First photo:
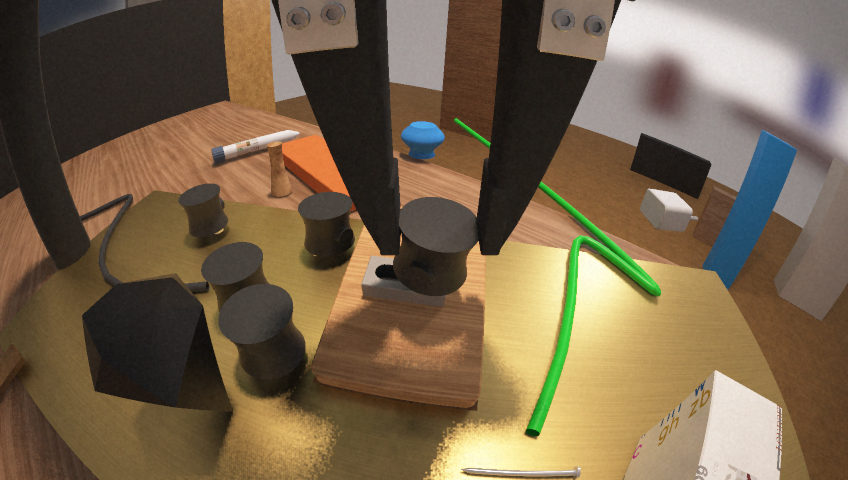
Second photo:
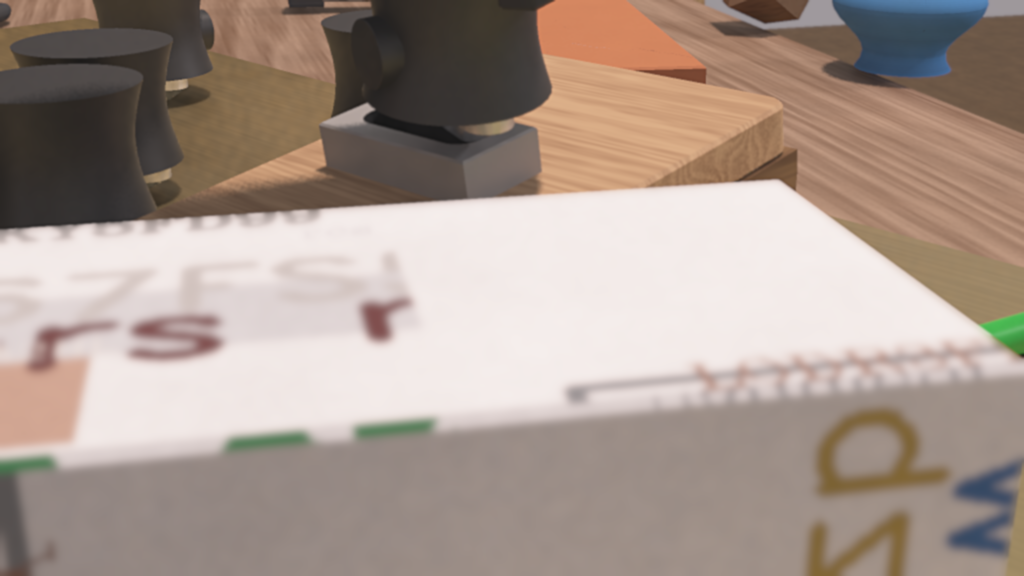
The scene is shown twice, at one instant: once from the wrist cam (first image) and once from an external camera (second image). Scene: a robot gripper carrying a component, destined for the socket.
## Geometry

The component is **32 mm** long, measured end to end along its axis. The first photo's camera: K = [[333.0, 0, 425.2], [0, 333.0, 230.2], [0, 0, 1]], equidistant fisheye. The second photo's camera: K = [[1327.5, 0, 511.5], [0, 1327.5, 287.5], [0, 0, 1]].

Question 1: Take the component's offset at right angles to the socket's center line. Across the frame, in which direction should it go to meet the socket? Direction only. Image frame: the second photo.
left
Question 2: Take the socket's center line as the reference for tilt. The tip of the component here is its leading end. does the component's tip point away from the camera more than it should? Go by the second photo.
yes
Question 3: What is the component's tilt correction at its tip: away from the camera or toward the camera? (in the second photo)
The tip needs 3° toward the camera.
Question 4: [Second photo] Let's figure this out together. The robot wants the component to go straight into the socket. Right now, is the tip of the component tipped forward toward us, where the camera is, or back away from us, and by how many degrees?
Back away from us, 3 degrees.
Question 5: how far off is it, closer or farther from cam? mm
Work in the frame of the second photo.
closer, 8 mm
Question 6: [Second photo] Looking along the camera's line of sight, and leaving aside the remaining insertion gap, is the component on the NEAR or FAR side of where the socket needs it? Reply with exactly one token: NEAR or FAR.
NEAR
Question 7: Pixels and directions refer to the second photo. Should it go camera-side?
No.
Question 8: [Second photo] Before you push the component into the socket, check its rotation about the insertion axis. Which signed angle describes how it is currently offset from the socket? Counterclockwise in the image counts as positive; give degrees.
-15°
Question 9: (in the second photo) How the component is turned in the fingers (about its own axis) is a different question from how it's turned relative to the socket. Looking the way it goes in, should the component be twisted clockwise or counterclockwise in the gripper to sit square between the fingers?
It should be twisted counterclockwise in the gripper.
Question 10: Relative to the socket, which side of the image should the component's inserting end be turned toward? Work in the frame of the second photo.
Right
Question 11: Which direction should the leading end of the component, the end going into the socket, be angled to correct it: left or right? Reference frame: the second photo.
right
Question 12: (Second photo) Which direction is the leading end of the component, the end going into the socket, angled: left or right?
left
